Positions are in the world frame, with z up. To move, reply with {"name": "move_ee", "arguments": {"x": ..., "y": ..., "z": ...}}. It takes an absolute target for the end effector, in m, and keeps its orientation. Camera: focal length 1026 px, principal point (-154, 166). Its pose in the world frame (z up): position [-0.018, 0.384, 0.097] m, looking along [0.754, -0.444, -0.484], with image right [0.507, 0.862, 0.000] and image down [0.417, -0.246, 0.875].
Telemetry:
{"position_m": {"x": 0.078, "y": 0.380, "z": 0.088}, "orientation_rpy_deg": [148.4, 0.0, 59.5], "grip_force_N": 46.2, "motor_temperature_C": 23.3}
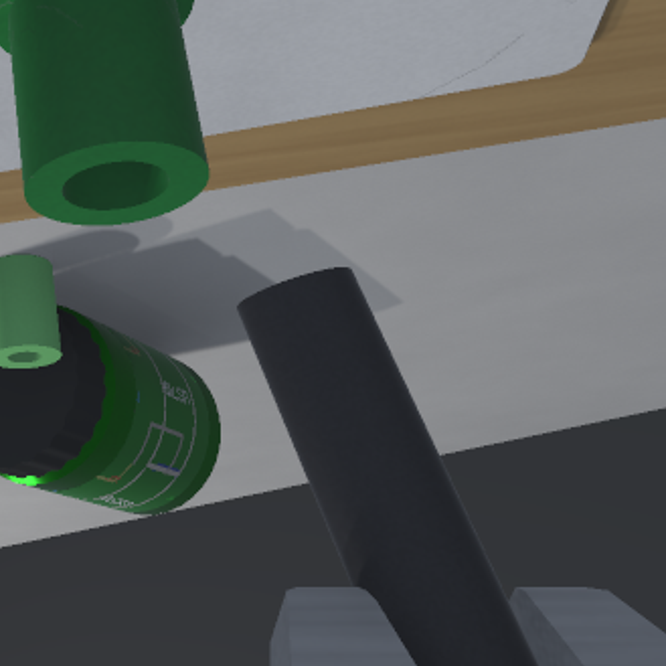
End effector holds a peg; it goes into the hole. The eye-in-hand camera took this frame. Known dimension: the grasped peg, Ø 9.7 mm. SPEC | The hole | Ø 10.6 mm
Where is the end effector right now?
{"x": 0.078, "y": 0.380, "z": 0.088}
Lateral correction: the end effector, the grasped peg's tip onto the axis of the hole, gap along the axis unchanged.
{"name": "move_ee", "arguments": {"x": 0.081, "y": 0.366, "z": 0.088}}
